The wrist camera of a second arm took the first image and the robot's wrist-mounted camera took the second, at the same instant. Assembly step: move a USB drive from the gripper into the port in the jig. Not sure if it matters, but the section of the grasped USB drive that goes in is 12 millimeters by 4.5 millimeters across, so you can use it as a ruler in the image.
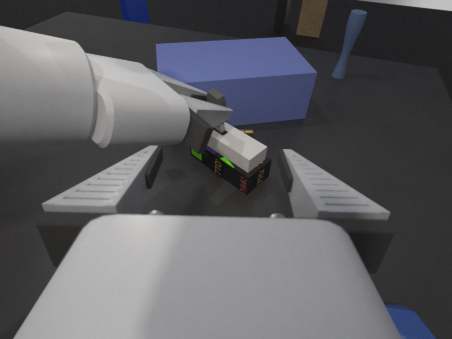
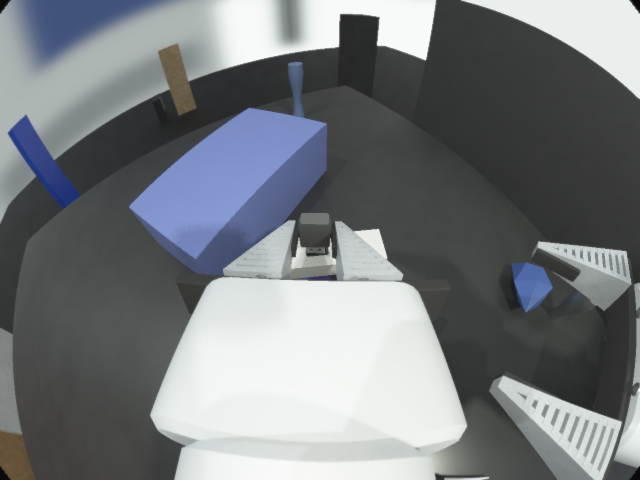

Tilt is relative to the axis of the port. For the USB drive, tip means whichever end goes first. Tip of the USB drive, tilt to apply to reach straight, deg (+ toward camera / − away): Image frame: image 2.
7°

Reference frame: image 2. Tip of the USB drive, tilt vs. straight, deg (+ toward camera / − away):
-7°

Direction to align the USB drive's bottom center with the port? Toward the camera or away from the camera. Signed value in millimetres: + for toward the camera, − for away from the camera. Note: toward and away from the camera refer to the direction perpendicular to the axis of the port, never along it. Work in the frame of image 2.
-0.3

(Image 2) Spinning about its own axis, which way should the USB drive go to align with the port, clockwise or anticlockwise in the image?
It should go anticlockwise.

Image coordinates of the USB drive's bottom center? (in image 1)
(218, 128)

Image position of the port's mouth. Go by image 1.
(219, 130)

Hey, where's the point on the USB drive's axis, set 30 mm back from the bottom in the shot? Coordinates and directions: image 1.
(216, 101)

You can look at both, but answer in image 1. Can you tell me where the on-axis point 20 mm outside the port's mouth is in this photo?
(220, 111)

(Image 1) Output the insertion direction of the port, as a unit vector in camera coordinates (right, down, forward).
[-0.02, 0.70, 0.72]

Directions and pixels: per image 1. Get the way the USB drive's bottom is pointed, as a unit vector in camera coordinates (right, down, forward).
[0.05, 0.63, 0.77]

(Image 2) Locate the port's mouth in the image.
(317, 251)

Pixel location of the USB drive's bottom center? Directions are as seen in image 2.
(315, 250)

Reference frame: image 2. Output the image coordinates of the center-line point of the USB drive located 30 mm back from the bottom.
(314, 226)

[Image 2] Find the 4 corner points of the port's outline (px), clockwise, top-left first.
(306, 248), (326, 246), (327, 253), (307, 255)

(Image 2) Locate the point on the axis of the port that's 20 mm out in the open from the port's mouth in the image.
(316, 233)

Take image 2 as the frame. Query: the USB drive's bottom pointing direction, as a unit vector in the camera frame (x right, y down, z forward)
[-0.01, 0.46, 0.89]

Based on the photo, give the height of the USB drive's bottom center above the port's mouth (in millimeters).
1.7 mm

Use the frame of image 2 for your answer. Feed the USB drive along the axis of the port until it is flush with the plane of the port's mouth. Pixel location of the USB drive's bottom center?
(315, 251)

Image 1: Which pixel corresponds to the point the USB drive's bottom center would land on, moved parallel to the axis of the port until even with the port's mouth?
(218, 130)
